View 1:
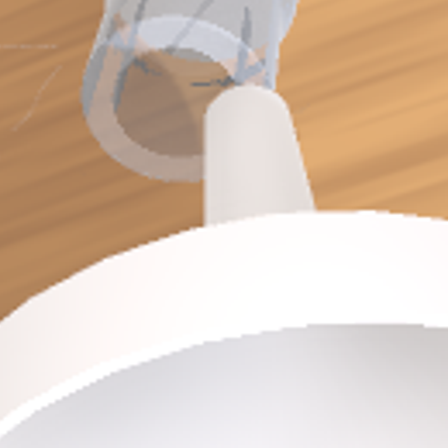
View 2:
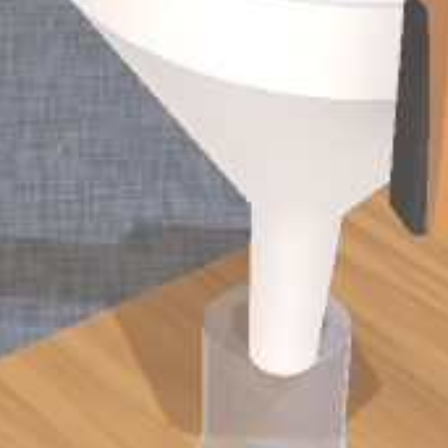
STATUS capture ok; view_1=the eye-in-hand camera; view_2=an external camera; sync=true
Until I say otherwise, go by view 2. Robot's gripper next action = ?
Tilt the grasped component's rear end 3° left and 7° away from the camera, pivoting on its tip. Shift the grasped component 0.8 mm left and 7.8 mm away from the camera. Then guide it straight in.

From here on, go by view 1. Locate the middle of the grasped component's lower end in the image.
(247, 122)

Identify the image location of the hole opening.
(176, 103)

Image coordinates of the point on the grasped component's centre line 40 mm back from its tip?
(279, 361)

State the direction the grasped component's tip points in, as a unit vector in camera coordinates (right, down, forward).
[-0.14, -0.68, 0.72]

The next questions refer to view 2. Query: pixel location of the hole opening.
(277, 321)

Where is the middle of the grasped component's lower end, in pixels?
(282, 351)

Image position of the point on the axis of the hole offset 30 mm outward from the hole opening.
(285, 125)

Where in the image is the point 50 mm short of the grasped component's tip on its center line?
(316, 29)

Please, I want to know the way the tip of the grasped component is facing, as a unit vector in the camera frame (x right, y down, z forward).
[-0.08, 0.60, 0.79]

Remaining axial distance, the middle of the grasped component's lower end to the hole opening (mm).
0.7 mm

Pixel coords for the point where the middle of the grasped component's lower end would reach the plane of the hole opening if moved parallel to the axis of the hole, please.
(282, 355)

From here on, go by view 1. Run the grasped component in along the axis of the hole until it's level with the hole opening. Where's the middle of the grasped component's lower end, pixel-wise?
(247, 118)
